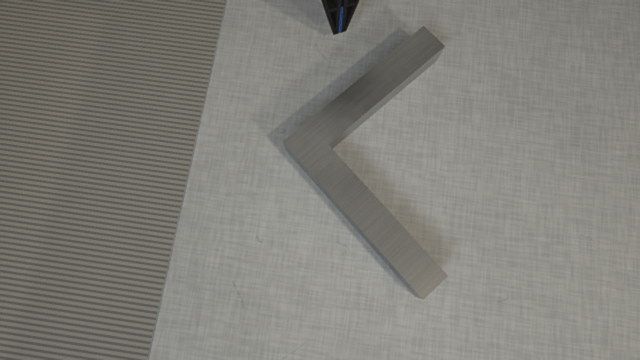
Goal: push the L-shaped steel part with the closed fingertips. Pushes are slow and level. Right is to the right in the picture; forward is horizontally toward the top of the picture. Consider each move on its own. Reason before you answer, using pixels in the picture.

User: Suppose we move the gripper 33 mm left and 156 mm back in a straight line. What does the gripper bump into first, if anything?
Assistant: Path of the gripper's tip: (336, 24) to (287, 242)
Height above the table: 10 mm to 10 mm
After 60 mm, a finger hits the L-shaped steel part at (332, 100).
Answer: The L-shaped steel part

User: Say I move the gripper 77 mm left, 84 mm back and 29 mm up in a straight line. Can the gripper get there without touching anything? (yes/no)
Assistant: Path of the gripper's tip: (336, 24) to (213, 120)
Height above the table: 10 mm to 39 mm
Nothing is in the way.
Answer: yes

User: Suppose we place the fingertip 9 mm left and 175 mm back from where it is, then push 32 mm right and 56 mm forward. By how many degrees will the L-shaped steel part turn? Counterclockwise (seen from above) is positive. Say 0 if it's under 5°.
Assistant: Center of mass: (367, 153)
Path: (324, 274) to (372, 186)
Looking along the push, its line passes 14 mm right of the center of mass.
Pushing on the right turns it counterclockwise.
Answer: 8

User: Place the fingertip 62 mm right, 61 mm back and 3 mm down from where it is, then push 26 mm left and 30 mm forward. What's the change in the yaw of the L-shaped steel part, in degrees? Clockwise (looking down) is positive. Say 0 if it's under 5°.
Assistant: Center of mass: (367, 153)
Path: (425, 105) to (387, 66)
Looking along the push, its line passes 55 mm right of the center of mass.
Pushing on the right turns it counterclockwise.
Answer: -17

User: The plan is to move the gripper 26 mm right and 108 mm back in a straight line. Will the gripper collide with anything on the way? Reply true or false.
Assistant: Path of the gripper's tip: (336, 24) to (377, 170)
Height above the table: 10 mm to 10 mm
After 40 mm, a finger hits the L-shaped steel part at (365, 74).
Answer: true

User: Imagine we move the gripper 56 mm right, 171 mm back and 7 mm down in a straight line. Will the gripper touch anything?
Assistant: Path of the gripper's tip: (336, 24) to (424, 267)
Height above the table: 10 mm to 3 mm
After 39 mm, a finger hits the L-shaped steel part at (369, 70).
Answer: Yes.

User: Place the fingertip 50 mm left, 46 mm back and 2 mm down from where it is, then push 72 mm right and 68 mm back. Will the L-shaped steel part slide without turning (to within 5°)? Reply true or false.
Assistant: Center of mass: (367, 153)
Path: (266, 85) to (371, 180)
Looking along the push, its line passes 12 mm right of the center of mass.
Pushing on the right turns it counterclockwise.
Answer: false

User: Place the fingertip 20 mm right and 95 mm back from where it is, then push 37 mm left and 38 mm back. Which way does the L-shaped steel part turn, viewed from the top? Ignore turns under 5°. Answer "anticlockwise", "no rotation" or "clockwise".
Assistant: Center of mass: (367, 153)
Path: (368, 151) to (313, 207)
The line of the push goes through the center of mass.
That leaves almost no lever to turn it.
Answer: no rotation
